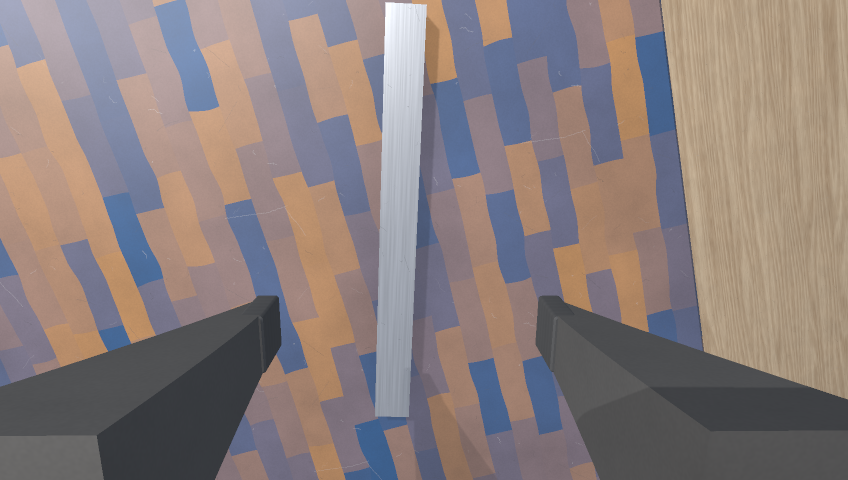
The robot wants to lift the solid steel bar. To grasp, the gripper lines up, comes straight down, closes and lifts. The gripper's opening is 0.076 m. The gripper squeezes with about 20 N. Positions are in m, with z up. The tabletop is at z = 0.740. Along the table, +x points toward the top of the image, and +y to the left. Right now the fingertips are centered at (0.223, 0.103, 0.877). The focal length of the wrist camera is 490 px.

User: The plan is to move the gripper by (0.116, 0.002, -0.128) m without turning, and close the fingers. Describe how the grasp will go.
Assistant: It swings in the fingers, since they grip too far from its center of mass.

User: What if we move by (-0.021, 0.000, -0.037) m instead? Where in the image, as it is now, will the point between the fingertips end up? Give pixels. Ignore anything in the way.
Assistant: (410, 334)
